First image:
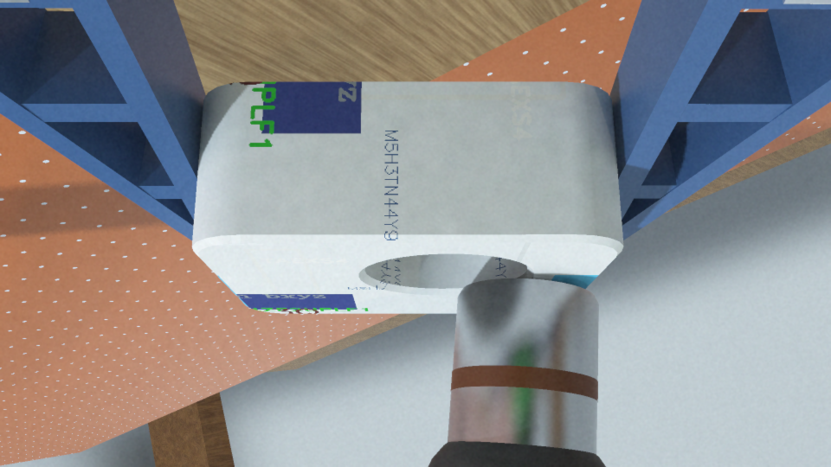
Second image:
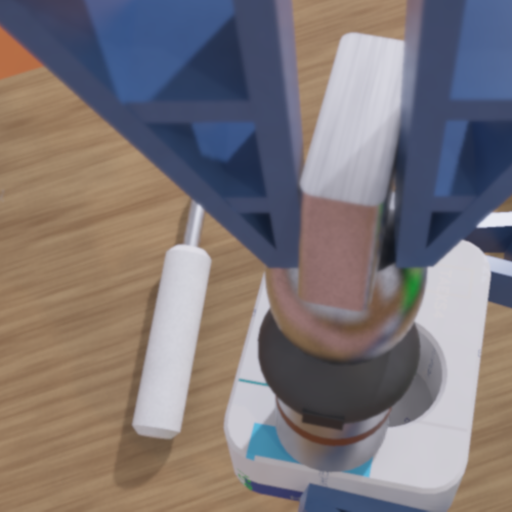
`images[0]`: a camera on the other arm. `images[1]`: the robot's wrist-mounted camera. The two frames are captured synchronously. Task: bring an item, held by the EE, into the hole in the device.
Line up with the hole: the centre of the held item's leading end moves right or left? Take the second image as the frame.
right

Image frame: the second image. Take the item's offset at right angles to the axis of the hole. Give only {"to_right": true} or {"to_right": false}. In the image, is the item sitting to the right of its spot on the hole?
{"to_right": false}

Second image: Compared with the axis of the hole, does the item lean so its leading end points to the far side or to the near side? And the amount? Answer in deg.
near side, 5 degrees

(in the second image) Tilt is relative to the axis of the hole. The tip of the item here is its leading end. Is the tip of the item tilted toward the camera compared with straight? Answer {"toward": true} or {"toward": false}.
{"toward": true}

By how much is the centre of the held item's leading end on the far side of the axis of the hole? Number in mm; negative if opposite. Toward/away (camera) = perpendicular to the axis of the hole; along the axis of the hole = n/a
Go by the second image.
-9.5

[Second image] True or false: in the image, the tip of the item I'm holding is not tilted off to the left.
False

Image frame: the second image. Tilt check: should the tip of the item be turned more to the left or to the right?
right
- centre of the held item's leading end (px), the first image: [527, 295]
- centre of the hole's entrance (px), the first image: [445, 276]
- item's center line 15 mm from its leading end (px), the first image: [522, 421]
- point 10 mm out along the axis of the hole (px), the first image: [447, 364]
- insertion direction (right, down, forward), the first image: [0.00, -0.96, 0.29]
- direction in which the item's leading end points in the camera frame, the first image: [0.09, -0.95, 0.31]
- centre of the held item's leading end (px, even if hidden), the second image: [331, 421]
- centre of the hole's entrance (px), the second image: [383, 369]
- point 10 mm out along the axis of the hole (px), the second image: [387, 341]
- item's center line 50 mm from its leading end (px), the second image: [351, 217]
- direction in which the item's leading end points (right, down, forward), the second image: [-0.06, 0.60, 0.80]
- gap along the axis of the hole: 0.9 mm
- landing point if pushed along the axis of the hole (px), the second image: [331, 423]
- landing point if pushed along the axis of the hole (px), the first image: [527, 288]

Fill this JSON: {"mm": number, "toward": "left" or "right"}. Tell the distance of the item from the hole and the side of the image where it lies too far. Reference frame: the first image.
{"mm": 9.5, "toward": "right"}

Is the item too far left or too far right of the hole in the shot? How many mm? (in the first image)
Right, 9.5 mm
